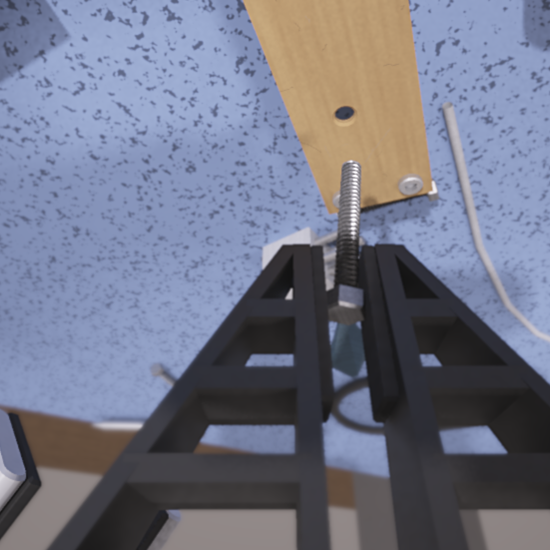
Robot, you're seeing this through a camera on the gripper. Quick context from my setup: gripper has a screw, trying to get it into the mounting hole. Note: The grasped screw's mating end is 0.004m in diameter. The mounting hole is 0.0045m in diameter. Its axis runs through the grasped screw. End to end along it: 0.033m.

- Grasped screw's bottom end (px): [351, 167]
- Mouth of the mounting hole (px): [344, 116]
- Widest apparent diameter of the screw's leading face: 20 px
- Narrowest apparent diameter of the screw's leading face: 14 px
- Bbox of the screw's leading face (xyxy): [341, 159, 361, 174]
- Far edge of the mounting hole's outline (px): [346, 124]
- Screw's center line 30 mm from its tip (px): [345, 300]
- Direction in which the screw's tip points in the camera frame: [0.13, -0.76, 0.64]
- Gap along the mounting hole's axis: 17.6 mm
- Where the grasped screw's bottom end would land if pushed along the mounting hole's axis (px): [343, 112]
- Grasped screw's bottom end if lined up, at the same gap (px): [353, 170]
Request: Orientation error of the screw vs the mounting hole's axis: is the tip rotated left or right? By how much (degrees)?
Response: Right, 7.7°
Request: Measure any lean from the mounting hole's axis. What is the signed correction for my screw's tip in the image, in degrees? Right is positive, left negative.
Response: -7.7°
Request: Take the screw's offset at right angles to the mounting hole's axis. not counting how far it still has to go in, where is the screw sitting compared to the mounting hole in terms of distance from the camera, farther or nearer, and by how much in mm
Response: nearer, 1.0 mm
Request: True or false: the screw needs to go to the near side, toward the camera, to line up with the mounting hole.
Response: False
